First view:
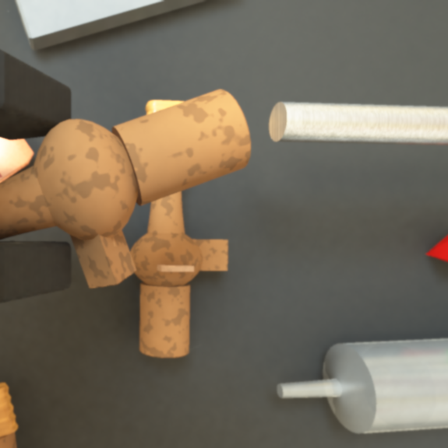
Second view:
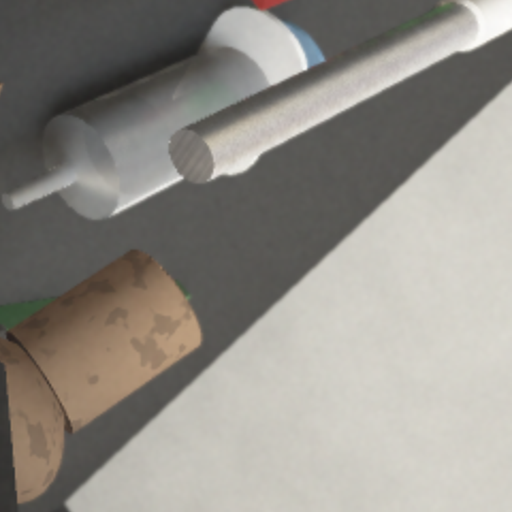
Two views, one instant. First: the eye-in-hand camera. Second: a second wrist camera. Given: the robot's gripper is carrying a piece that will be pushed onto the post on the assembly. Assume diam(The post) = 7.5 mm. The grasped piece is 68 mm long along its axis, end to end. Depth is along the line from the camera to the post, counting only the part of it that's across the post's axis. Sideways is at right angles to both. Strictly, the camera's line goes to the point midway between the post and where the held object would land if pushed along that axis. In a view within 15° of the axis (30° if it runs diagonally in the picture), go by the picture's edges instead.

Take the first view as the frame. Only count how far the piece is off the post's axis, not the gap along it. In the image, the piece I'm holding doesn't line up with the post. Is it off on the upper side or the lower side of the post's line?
lower
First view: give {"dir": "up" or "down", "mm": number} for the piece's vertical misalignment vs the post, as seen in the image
{"dir": "down", "mm": 1}
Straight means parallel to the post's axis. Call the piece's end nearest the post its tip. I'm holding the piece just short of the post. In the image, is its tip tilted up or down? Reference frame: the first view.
Up
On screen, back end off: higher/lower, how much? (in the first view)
Lower, 20°
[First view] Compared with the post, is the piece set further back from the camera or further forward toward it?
Further forward
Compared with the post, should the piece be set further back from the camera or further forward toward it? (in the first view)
Further back
